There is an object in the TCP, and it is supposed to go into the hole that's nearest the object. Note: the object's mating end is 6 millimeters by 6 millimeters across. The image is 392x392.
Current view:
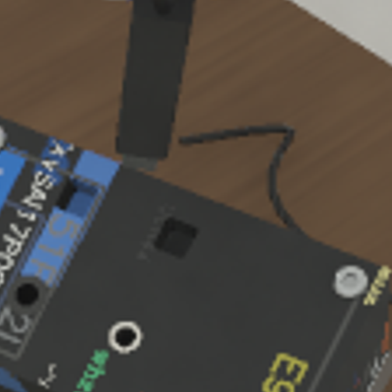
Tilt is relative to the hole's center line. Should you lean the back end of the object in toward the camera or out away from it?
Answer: toward

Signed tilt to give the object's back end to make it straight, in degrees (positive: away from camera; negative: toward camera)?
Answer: -5°

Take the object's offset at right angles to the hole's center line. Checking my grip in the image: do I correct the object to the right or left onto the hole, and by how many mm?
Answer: Right, 1.5 mm

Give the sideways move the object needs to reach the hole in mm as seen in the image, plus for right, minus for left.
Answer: +1.5 mm

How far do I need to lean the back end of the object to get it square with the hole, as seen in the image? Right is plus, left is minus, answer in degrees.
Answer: -16°

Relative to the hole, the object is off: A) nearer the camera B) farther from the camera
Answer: B

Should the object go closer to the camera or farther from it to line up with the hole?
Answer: Closer

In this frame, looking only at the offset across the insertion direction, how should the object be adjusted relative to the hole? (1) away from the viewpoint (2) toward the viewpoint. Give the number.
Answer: 2
